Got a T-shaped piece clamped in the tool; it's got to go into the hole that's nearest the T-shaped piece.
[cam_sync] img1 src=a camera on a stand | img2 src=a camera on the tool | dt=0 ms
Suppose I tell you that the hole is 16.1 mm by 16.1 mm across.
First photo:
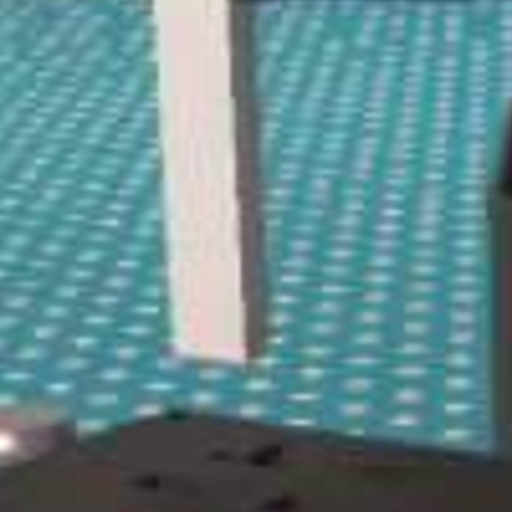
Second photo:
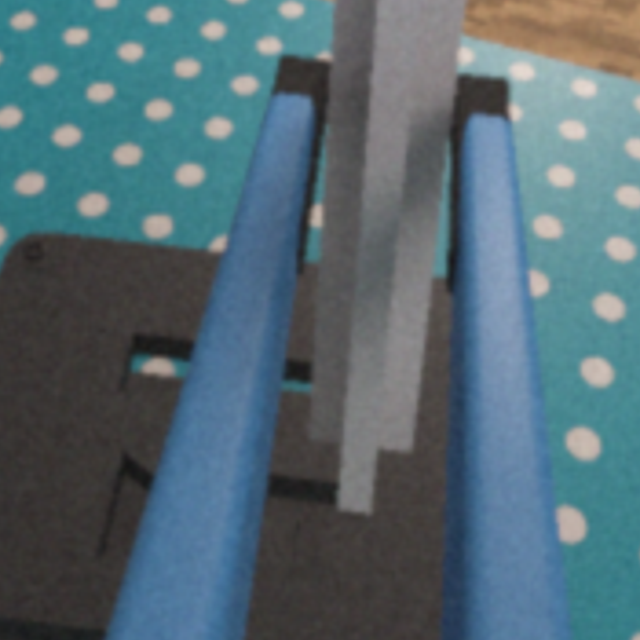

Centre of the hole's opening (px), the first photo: [268, 453]
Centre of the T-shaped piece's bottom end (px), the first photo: [235, 352]
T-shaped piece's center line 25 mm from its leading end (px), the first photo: [228, 217]
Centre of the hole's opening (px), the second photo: [311, 528]
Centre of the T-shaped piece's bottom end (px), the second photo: [358, 463]
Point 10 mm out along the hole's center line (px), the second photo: [314, 491]
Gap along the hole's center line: 18.4 mm
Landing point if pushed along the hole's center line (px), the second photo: [352, 532]
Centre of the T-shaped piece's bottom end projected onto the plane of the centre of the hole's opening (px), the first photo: [239, 449]
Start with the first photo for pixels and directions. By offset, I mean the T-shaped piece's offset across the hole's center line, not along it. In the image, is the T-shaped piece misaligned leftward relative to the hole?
Yes
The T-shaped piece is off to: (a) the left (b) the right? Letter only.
a
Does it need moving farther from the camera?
No.
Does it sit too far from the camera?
Yes.
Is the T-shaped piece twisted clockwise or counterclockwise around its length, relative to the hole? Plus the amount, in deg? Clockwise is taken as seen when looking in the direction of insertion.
0 deg
